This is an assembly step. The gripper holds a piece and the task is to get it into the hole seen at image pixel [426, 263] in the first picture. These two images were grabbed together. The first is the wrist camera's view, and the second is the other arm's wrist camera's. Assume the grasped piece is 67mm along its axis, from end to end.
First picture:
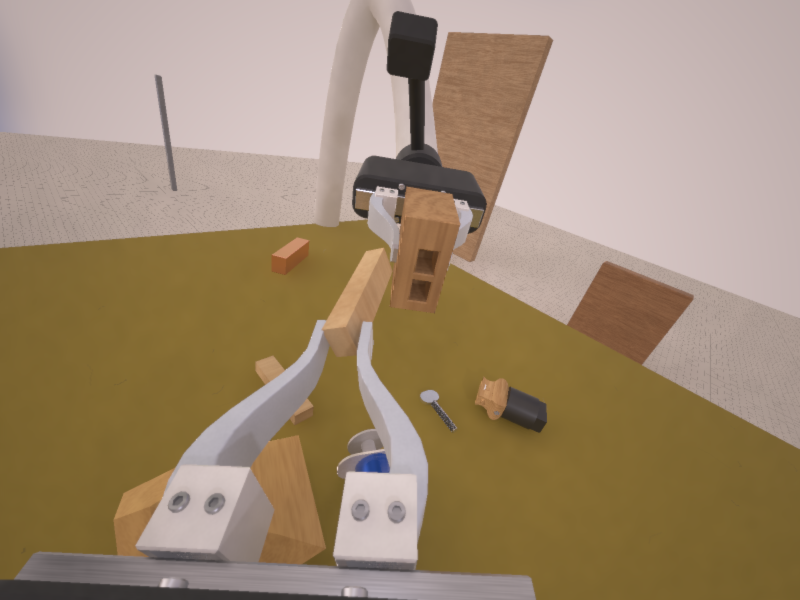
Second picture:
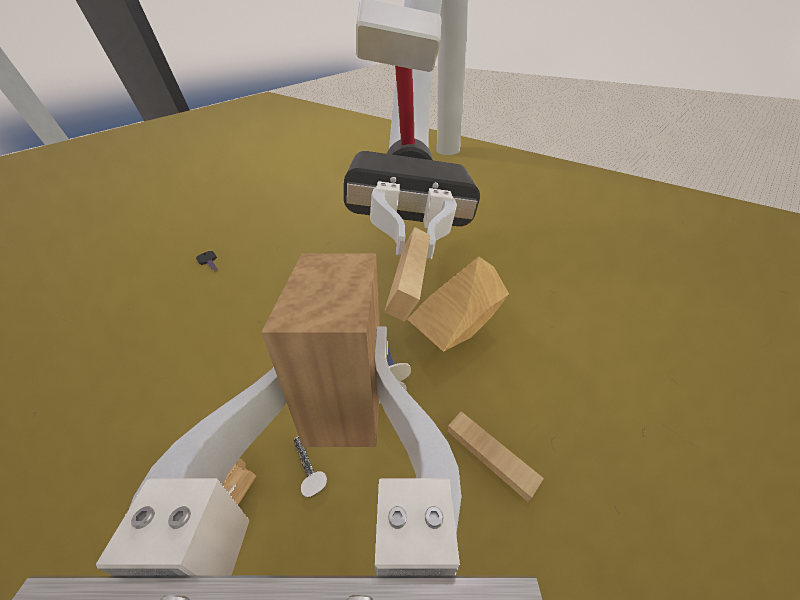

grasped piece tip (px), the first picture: [379, 261]
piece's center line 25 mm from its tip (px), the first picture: [368, 285]
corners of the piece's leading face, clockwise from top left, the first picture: [366, 251], [384, 247], [392, 271], [375, 274]
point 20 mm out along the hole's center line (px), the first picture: [427, 282]
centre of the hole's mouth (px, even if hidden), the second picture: [341, 304]
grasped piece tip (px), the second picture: [401, 306]
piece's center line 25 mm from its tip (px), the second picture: [408, 276]
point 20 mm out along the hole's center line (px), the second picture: [347, 280]
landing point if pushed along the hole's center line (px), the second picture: [401, 308]
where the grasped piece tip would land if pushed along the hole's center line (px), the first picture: [379, 259]

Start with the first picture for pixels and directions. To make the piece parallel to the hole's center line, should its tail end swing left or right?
right

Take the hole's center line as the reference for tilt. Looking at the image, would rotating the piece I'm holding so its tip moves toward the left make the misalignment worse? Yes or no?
No

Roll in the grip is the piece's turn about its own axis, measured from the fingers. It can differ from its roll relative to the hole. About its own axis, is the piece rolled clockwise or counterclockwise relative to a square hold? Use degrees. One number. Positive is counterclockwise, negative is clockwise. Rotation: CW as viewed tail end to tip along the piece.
18

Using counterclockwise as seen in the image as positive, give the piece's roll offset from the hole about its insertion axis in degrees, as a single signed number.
26

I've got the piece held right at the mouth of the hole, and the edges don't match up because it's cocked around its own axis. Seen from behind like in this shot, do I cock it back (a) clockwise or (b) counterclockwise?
a

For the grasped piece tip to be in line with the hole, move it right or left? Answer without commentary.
right

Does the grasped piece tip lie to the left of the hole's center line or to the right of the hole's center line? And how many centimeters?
2.70 cm left

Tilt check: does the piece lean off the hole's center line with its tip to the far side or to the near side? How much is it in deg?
1° to the far side
